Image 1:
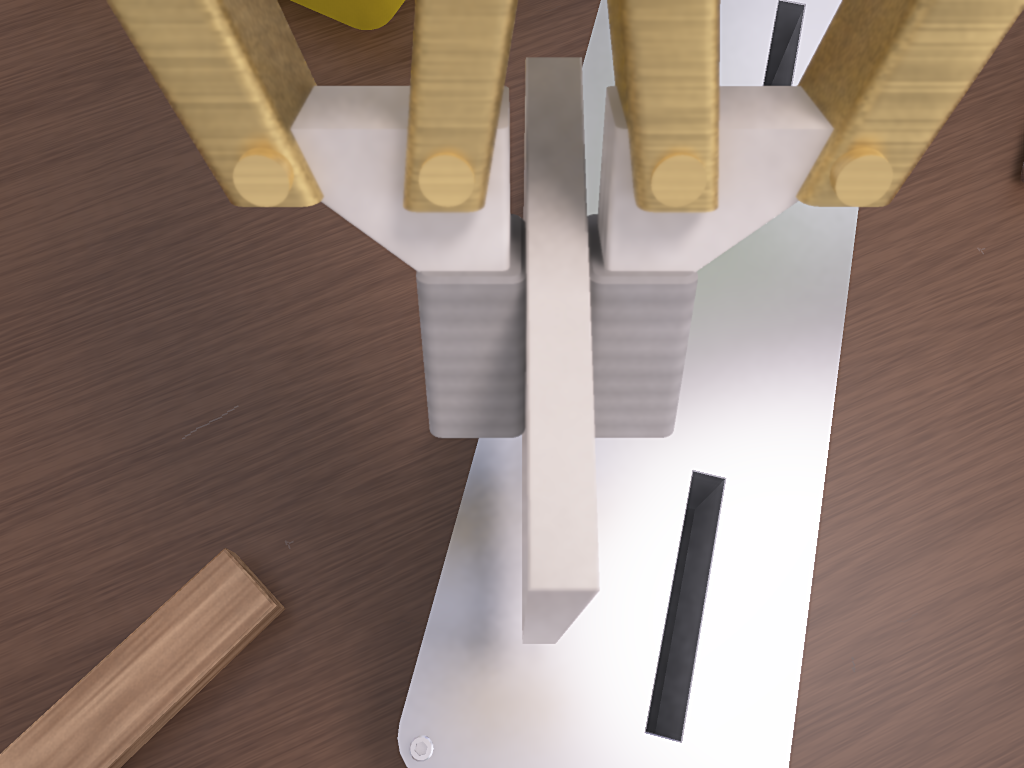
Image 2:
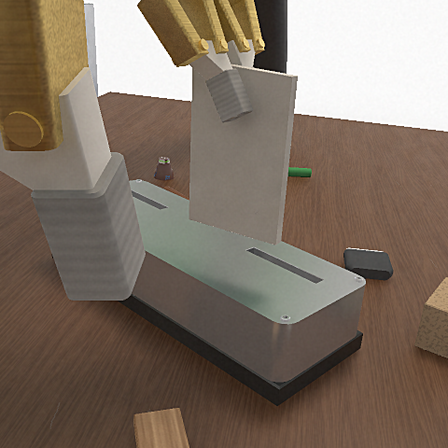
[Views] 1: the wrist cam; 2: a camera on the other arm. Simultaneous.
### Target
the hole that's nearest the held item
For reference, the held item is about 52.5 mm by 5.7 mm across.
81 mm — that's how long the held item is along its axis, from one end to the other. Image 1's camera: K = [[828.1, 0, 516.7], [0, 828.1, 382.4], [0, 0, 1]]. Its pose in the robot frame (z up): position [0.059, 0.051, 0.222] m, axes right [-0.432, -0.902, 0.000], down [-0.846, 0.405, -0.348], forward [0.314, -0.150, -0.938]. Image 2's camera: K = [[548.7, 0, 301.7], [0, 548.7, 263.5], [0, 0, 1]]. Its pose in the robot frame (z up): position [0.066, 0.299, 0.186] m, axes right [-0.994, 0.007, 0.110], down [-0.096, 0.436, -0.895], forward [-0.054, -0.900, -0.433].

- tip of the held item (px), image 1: [537, 492]
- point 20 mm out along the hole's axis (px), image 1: [708, 587]
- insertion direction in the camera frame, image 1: [0.00, 0.35, 0.94]
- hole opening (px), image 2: [283, 264]
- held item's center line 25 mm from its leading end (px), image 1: [541, 456]
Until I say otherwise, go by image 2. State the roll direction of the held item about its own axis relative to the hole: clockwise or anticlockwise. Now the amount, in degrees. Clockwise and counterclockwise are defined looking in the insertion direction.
anticlockwise, 14.1°
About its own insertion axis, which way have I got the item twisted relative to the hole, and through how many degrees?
Counterclockwise, through 14.1 degrees.
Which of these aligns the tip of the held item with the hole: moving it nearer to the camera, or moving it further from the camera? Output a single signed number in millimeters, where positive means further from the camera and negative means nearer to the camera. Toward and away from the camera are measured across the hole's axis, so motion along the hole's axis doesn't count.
20.6
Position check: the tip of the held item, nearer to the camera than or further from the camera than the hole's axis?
nearer
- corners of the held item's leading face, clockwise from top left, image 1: [521, 358], [551, 358], [555, 644], [522, 644]
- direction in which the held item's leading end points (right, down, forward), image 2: [-0.11, 0.89, 0.43]
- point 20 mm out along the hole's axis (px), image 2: [286, 232]
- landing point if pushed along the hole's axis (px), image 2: [231, 276]
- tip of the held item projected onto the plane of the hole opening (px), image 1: [534, 521]
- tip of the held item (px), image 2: [233, 230]
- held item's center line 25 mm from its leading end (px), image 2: [236, 184]
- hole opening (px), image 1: [687, 598]
